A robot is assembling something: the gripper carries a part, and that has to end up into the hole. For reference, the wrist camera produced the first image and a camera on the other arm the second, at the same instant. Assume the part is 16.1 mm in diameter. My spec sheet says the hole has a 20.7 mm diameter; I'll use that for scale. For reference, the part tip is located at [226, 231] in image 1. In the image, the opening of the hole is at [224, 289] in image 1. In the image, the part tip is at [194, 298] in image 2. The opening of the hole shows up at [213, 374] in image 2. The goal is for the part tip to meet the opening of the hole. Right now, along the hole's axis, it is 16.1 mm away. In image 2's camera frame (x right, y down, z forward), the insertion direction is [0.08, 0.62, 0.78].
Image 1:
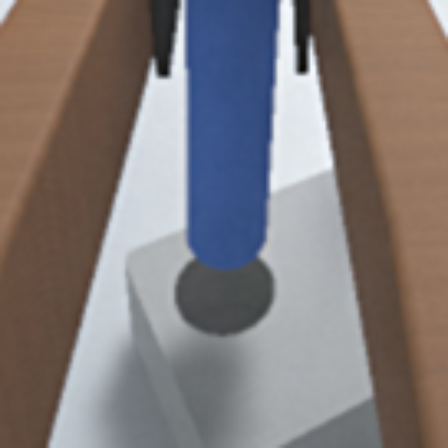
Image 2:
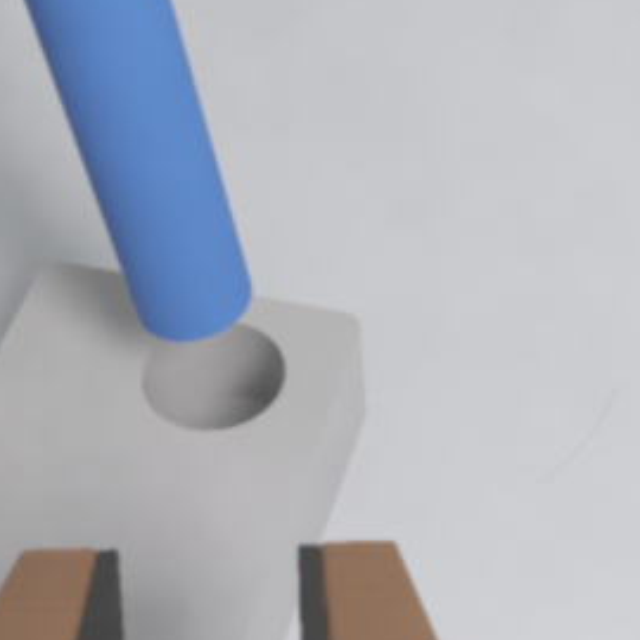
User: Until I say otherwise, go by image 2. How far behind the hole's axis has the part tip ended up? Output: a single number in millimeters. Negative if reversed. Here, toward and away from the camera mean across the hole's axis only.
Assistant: -0.2
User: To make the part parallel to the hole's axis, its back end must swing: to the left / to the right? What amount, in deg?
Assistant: right, 6°
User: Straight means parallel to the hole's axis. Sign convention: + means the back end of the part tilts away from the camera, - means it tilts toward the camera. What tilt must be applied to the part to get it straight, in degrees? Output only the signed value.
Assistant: -3
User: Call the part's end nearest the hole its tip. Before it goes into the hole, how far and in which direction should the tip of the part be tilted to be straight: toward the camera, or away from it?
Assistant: 3° away from the camera
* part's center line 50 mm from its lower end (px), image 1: [231, 42]
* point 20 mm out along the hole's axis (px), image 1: [222, 215]
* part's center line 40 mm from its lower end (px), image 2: [117, 59]
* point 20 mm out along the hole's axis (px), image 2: [197, 276]
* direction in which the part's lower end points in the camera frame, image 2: [0.18, 0.64, 0.75]
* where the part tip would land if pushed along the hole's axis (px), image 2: [208, 376]
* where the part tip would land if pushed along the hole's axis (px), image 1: [228, 290]
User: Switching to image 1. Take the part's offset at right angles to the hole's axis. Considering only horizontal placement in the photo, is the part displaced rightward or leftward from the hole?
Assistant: It's displaced rightward.
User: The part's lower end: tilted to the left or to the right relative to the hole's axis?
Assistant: left
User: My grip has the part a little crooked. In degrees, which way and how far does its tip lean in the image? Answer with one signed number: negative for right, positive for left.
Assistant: 2°
